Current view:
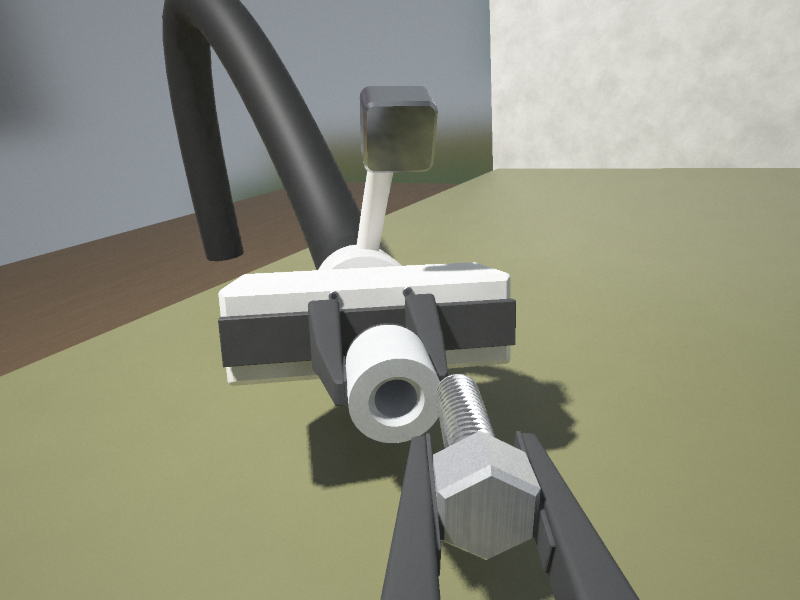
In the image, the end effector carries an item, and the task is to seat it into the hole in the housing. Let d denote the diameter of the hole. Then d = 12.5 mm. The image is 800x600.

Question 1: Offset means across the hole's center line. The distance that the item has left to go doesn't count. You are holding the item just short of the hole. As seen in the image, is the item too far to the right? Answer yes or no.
Yes
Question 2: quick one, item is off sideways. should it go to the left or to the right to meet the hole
to the left
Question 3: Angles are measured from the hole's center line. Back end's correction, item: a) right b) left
a
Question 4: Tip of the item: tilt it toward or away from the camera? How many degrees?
Toward, 3°
